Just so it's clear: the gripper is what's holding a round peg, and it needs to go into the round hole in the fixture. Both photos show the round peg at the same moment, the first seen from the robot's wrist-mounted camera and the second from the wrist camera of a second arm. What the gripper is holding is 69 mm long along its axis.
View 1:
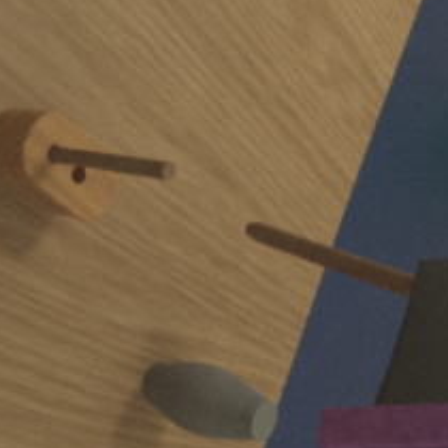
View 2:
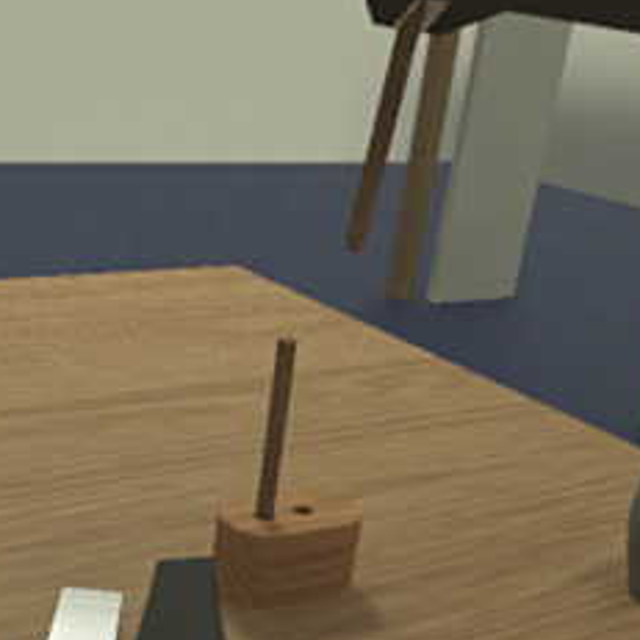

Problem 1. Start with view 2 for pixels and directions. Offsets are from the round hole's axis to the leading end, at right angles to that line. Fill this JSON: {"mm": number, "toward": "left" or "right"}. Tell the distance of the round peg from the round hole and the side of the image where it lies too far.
{"mm": 3, "toward": "right"}
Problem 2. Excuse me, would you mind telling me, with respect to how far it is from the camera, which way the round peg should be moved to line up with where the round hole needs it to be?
Farther from the camera
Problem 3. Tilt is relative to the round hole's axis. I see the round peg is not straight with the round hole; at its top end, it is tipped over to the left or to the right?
It is tipped to the right.
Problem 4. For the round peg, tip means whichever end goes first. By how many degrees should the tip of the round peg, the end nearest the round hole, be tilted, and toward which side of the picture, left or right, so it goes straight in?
5° to the right
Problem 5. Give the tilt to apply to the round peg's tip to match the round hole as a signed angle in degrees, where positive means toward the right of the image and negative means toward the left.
+5°
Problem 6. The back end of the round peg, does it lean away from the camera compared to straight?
No
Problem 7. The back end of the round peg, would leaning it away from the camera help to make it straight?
Yes
